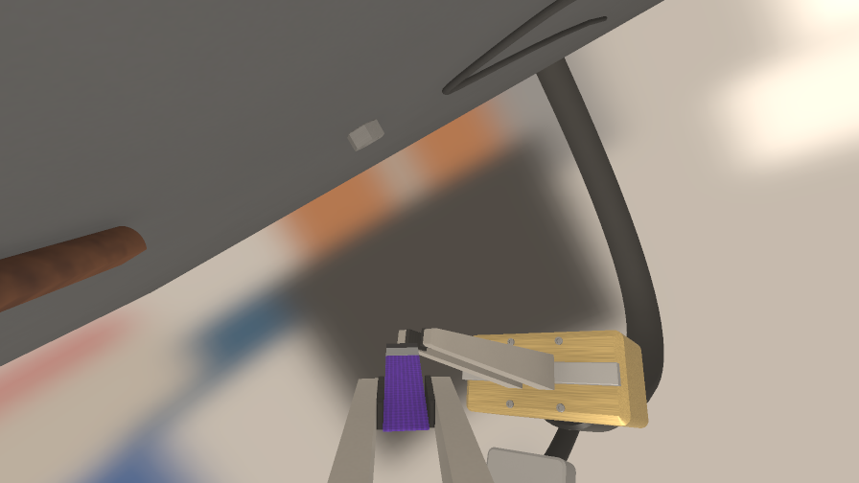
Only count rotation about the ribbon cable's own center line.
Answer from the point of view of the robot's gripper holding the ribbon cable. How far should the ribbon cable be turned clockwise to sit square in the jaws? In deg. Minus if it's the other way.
0
